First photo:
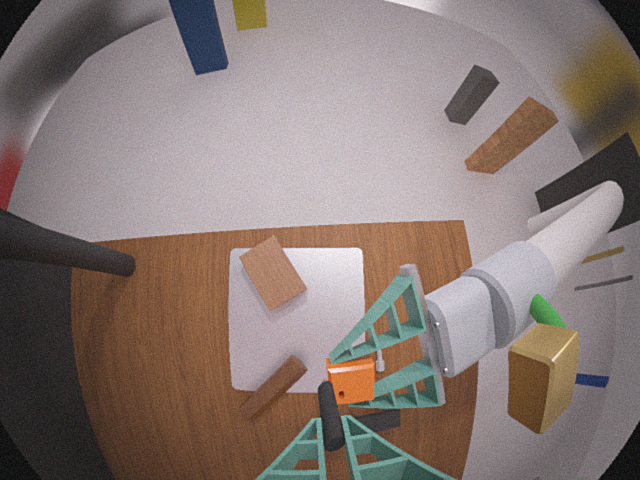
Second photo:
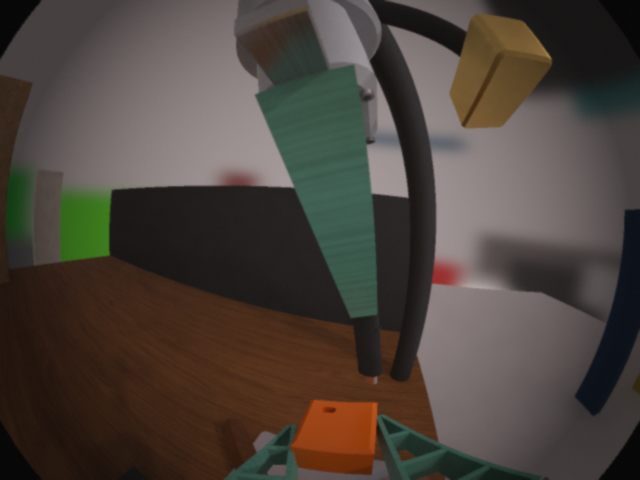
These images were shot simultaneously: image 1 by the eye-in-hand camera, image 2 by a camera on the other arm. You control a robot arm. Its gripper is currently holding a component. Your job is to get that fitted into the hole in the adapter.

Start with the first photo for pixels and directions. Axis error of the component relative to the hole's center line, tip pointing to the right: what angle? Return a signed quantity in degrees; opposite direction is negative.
-1

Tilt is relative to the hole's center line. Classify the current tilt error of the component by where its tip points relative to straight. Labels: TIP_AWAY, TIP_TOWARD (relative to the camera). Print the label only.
TIP_TOWARD

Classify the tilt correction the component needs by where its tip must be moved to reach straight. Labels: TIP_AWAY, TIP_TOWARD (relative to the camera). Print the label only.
TIP_AWAY

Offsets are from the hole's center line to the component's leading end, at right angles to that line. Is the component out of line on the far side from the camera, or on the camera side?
On the camera side, 16 mm.

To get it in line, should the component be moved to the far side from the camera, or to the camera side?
To the far side from the camera, 16 mm.

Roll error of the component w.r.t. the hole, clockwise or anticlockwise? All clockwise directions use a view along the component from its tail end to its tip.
clockwise

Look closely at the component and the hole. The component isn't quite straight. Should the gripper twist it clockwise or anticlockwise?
anticlockwise

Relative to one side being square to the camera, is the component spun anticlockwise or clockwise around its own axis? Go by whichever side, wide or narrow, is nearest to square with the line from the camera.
clockwise

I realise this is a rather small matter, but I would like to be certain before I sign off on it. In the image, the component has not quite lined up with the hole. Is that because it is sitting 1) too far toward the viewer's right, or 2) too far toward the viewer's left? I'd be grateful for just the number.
2

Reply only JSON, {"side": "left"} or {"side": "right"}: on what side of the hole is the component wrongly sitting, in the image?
{"side": "left"}

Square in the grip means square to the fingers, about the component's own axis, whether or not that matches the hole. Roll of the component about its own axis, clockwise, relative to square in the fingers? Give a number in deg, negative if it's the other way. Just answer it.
31
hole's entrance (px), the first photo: [341, 395]
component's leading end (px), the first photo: [324, 382]
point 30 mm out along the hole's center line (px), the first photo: [350, 428]
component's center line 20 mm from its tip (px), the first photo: [328, 406]
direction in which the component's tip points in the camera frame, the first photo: [-0.07, 0.00, 1.00]
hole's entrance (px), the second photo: [328, 409]
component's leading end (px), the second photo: [370, 381]
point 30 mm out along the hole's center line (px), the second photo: [322, 343]
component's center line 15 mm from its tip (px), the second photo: [368, 349]
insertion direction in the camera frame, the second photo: [0.07, 1.00, 0.02]
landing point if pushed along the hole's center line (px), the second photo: [370, 395]
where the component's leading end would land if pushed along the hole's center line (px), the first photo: [323, 375]

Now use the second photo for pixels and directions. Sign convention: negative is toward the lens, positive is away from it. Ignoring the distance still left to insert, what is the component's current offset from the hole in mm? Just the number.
7
